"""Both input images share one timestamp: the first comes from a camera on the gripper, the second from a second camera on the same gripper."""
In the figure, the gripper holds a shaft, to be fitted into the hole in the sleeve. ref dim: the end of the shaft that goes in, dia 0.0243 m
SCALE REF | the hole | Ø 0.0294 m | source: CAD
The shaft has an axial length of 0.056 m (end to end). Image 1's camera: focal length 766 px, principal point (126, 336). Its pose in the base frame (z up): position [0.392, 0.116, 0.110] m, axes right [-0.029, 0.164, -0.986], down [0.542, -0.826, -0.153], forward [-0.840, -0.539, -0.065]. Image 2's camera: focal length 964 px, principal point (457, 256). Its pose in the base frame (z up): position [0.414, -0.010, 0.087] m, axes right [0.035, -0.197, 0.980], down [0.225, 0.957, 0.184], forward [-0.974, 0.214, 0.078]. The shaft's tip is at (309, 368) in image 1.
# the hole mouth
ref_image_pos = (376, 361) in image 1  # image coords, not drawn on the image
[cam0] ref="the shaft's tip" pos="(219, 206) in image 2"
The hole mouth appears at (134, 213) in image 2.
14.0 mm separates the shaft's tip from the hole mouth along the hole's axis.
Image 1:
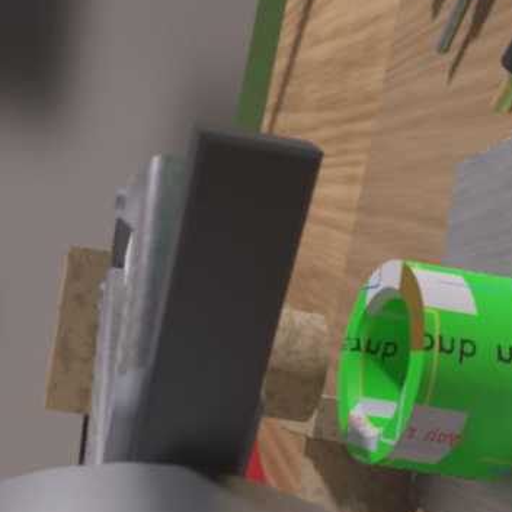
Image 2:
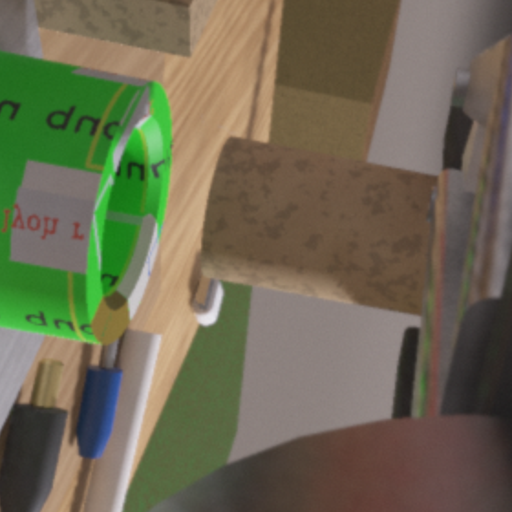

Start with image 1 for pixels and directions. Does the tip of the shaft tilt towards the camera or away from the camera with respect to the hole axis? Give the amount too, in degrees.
0.0°
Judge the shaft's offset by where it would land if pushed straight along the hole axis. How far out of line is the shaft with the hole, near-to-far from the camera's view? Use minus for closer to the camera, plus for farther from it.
+2 mm
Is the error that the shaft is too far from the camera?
Yes
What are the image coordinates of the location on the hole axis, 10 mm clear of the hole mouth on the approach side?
(332, 354)
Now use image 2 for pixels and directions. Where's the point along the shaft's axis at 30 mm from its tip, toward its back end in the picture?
(393, 239)
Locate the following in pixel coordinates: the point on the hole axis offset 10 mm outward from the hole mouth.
(193, 224)
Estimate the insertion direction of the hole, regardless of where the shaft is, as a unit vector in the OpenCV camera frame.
[-0.98, -0.18, -0.08]
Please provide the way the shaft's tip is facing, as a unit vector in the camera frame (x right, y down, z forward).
[-0.98, -0.18, -0.08]
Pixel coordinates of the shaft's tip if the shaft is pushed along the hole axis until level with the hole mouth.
(136, 190)
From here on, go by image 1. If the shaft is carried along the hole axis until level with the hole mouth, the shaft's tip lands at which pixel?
(370, 377)
